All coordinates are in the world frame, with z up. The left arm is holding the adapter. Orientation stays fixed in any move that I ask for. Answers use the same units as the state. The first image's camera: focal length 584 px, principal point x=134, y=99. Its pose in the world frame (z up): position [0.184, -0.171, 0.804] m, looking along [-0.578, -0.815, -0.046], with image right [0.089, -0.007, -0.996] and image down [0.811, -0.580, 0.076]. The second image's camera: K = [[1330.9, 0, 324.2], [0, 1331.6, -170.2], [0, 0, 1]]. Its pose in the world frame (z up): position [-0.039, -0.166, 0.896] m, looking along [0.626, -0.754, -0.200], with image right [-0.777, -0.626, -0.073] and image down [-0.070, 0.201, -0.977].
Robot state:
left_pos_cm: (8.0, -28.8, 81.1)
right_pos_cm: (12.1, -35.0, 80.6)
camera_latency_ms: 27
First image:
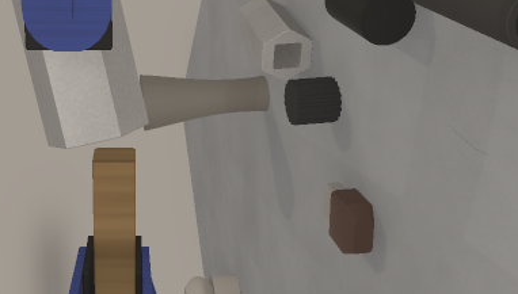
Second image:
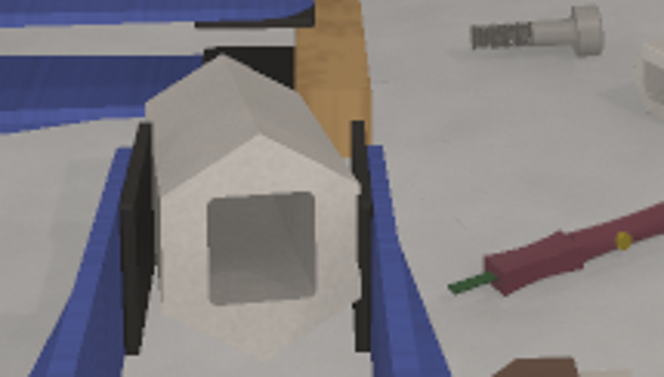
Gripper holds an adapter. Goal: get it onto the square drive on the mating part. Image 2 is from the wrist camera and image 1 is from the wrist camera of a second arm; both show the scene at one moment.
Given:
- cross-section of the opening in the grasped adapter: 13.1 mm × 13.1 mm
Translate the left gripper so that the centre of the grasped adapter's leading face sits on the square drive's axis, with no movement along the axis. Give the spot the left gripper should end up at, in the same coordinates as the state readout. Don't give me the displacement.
(6.7, -29.9, 80.6)
